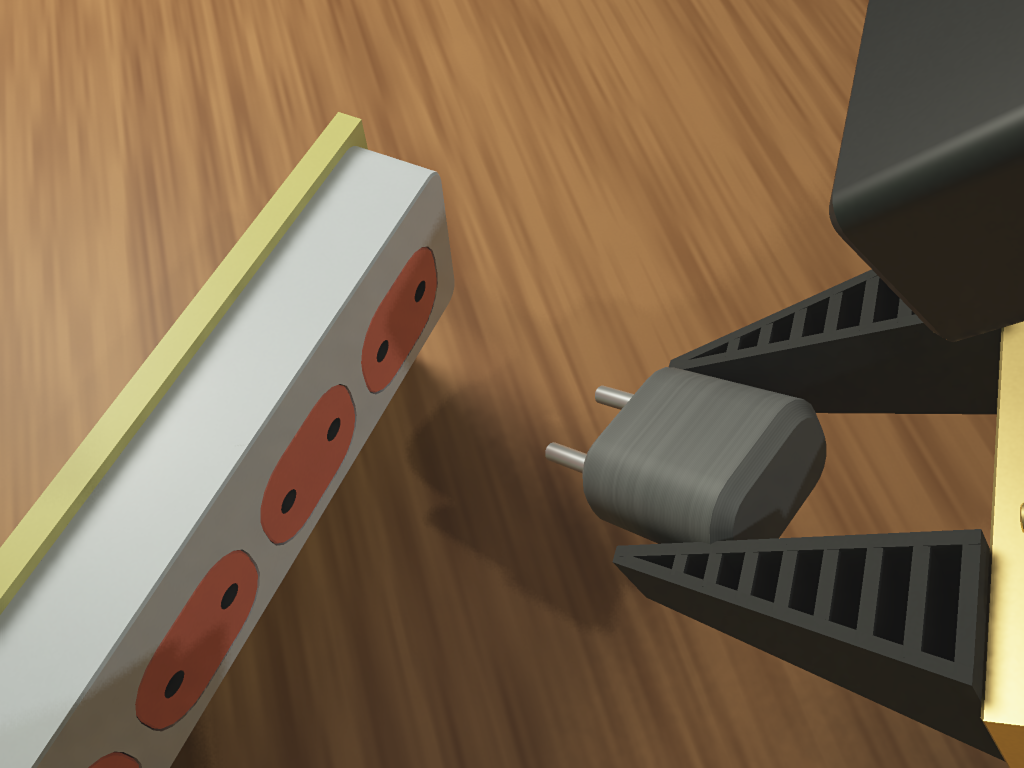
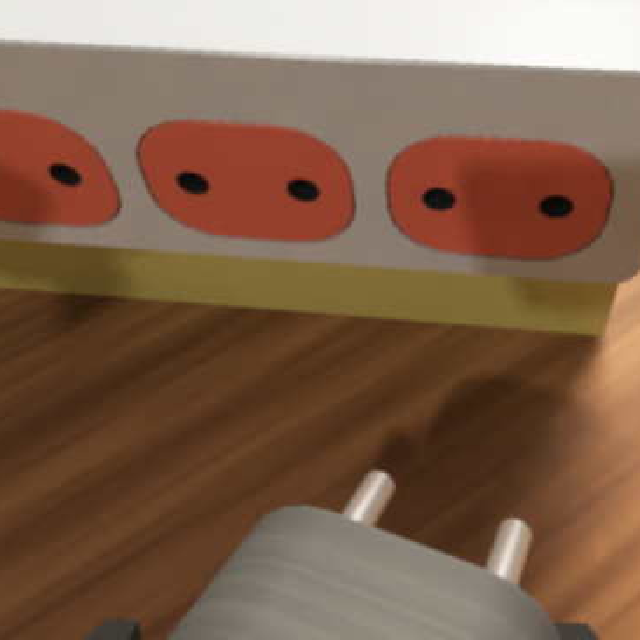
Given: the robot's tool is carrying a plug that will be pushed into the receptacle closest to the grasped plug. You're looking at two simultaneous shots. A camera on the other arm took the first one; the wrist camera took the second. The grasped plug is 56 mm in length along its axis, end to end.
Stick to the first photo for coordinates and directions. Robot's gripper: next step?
Tilt the plug's tail end 2° toward the bottom of the picture and 33° further from the camera, pivoting on its leading end. Turn it 3° anticlockwise, as seen from its tail end. Move the plug 8.0 mm toward the top of the picture and 5.9 mm nearer to the camera. Then guide it straight in.
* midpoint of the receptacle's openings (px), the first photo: (401, 320)
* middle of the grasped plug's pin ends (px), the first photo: (575, 421)
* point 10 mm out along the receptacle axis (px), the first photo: (439, 334)
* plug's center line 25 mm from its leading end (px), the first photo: (658, 449)
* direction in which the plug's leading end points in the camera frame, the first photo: [-0.66, -0.21, 0.72]
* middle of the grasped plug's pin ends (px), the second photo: (447, 506)
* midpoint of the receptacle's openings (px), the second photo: (496, 203)
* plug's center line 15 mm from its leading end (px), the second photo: (409, 586)
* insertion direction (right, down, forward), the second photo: [0.11, -0.76, 0.64]
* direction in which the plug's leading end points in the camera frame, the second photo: [0.33, -0.30, 0.89]
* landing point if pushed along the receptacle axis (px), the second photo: (469, 236)
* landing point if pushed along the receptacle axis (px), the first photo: (398, 355)
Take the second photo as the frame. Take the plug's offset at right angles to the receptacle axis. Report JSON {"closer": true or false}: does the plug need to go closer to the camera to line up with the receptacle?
{"closer": true}
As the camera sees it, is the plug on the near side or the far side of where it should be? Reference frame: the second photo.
the far side
